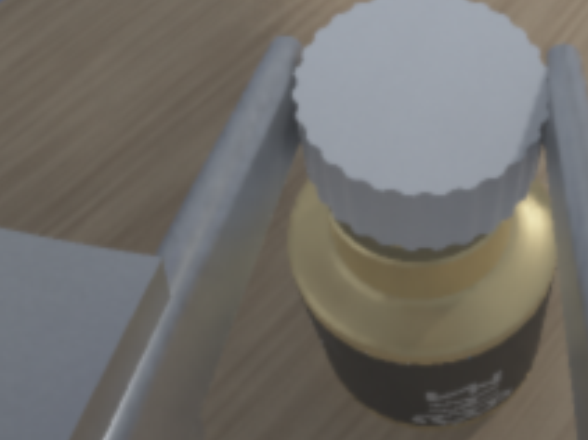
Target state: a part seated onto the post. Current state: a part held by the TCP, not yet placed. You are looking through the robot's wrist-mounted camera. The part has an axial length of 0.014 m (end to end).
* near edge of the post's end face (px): (424, 261)
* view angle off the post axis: 30 degrees
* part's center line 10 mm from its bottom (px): (421, 104)
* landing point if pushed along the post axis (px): (423, 176)
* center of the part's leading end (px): (421, 146)
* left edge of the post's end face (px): (324, 184)
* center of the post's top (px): (417, 179)
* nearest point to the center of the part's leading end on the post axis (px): (414, 149)
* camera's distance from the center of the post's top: 12.3 cm
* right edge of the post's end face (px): (510, 171)

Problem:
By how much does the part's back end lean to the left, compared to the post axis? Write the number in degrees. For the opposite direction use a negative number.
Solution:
-2
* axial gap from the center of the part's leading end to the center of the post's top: 8 mm
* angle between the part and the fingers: 65 degrees
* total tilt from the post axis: 2 degrees
